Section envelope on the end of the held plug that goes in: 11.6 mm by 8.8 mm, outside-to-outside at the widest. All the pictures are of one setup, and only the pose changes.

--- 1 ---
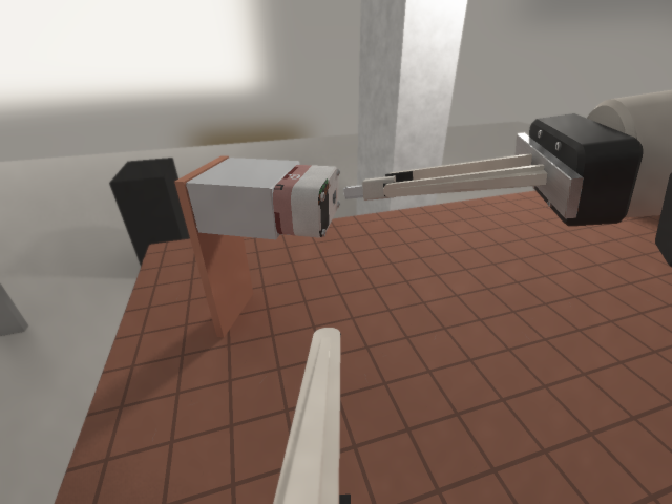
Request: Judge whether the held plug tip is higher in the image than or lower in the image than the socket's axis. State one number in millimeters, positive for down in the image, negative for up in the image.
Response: -4.2

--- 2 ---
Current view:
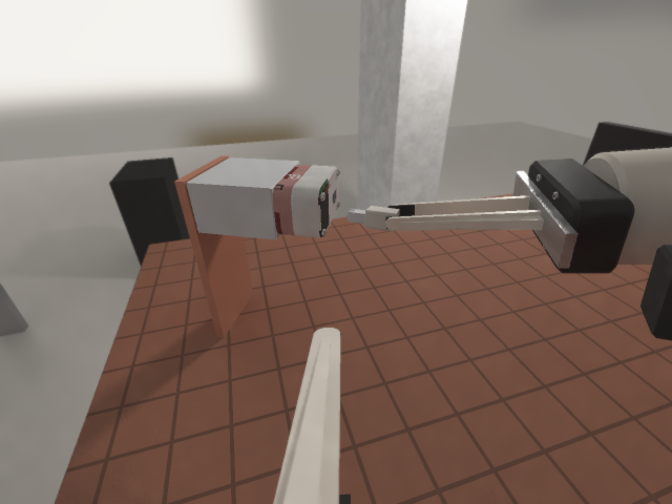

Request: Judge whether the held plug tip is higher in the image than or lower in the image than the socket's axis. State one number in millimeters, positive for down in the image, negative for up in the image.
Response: 13.1

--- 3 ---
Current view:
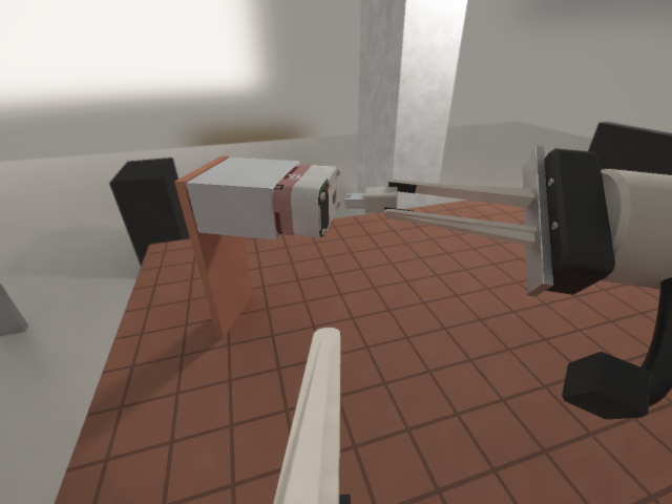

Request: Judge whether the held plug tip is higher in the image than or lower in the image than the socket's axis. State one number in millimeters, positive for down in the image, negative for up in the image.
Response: 2.4

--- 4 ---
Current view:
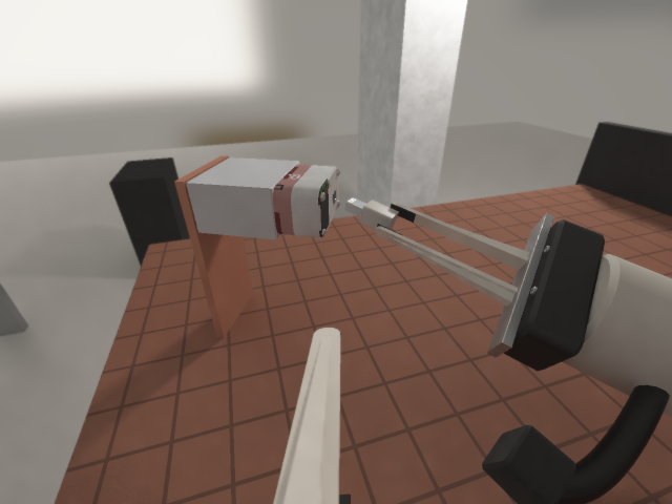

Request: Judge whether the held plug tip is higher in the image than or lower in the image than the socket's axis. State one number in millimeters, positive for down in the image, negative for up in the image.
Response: 4.4

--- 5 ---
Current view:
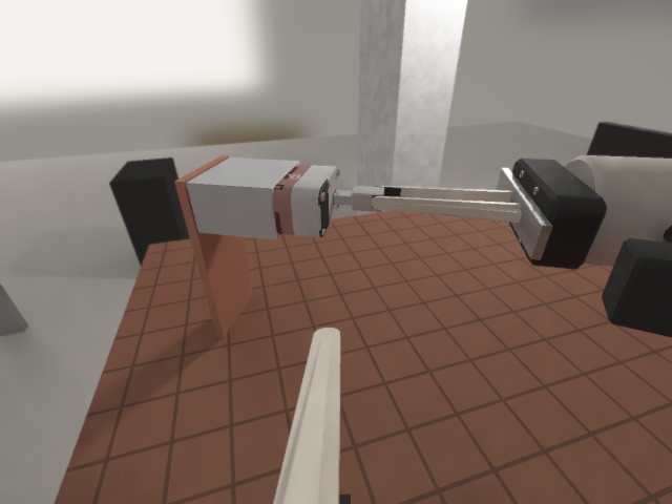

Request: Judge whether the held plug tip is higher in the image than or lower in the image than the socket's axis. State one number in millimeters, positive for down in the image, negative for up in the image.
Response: 0.0

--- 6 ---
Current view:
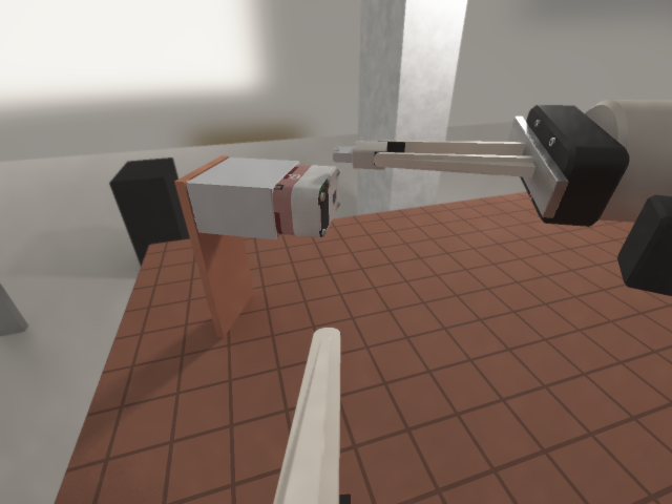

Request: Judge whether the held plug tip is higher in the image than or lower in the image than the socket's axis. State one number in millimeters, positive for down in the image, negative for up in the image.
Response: -32.2

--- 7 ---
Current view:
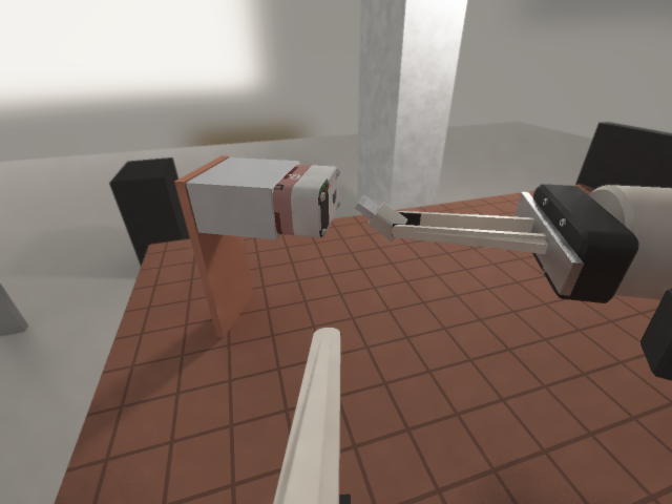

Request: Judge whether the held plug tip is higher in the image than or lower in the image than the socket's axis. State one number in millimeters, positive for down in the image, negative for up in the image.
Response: 2.6

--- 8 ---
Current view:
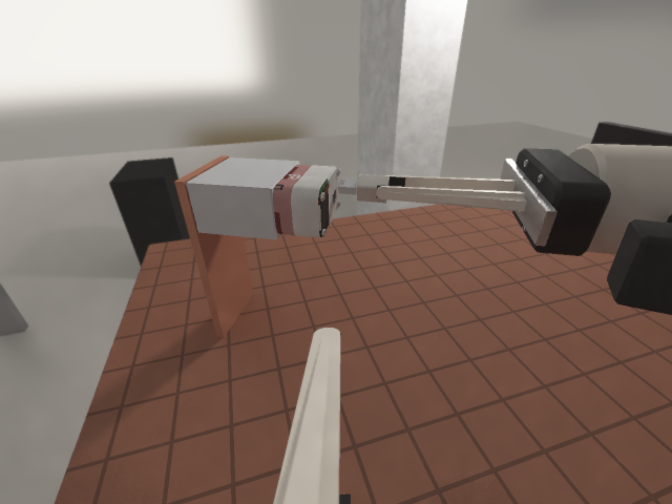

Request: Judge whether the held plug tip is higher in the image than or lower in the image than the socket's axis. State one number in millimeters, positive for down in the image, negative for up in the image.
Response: -8.7
